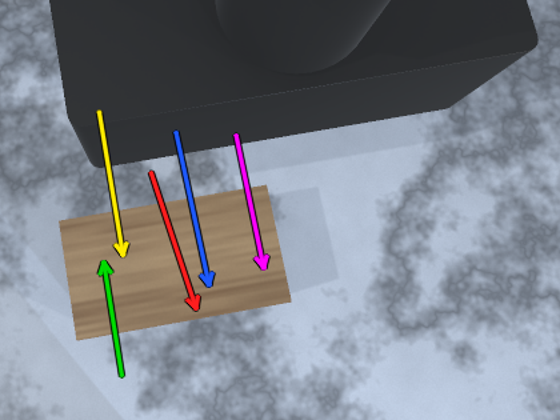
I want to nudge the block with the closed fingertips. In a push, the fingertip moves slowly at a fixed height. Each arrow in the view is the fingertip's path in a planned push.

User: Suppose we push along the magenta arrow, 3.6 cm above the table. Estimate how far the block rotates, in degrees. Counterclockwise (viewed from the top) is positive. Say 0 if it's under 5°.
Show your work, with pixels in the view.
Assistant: The push goes from [236, 135] to [263, 267].
In the view, it goes mostly down.
The center of mass is at [172, 267].
The push's line passes right of the center of mass.
Pushing down, right of the center of mass, turns it clockwise.
Answer: -36
